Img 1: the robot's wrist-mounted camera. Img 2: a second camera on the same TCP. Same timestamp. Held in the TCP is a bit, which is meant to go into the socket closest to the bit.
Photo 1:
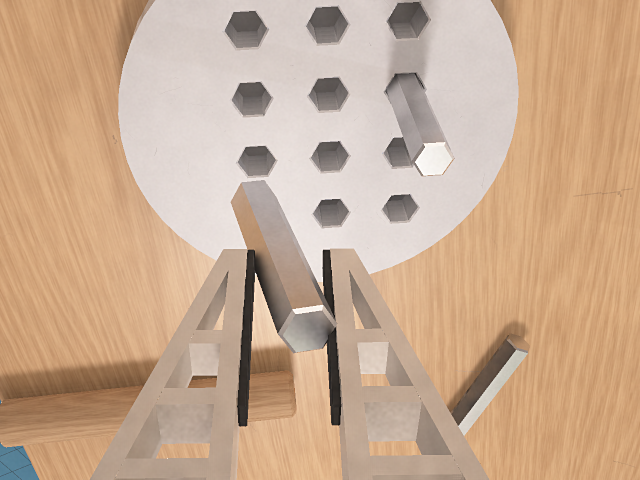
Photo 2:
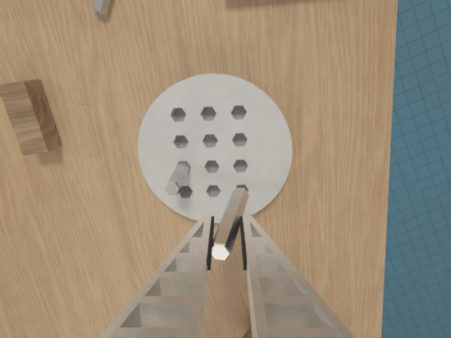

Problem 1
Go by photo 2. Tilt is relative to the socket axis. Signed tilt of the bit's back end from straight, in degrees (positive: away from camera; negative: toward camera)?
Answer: +6°
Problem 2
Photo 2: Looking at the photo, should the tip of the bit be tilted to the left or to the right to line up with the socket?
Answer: To the left.
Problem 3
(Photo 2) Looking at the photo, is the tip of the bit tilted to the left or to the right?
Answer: To the right.
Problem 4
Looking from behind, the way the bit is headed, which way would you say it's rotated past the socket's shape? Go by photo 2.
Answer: Clockwise.
